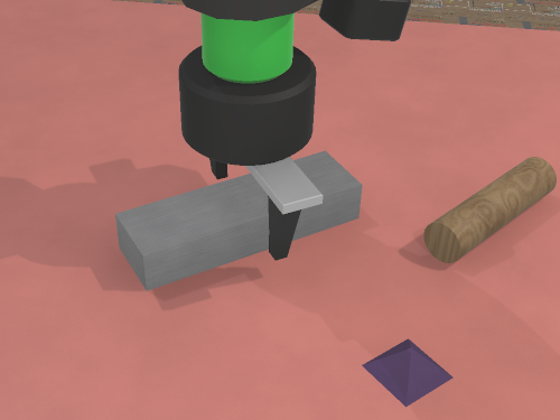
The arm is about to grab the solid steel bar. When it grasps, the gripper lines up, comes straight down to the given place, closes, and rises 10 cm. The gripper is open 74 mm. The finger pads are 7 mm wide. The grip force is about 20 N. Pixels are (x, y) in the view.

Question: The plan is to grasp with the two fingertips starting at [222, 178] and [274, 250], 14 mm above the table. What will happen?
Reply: It's held firmly, and lifts cleanly.
